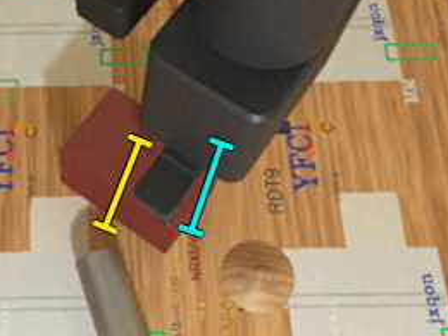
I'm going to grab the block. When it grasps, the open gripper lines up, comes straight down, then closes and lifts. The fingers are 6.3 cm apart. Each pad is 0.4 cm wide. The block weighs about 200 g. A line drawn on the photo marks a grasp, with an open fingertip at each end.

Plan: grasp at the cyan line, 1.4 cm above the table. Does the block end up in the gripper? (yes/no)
no
